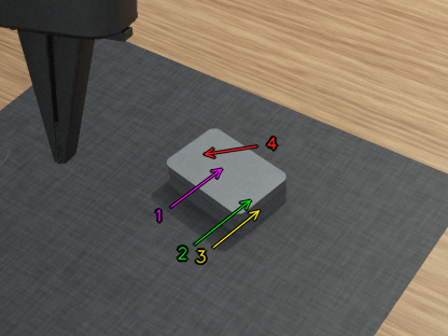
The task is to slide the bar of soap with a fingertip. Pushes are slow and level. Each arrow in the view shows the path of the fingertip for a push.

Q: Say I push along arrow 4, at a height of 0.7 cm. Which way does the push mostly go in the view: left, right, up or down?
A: left

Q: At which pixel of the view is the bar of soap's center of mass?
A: (227, 180)

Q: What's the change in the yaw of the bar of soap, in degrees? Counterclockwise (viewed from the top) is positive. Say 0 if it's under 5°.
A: 24
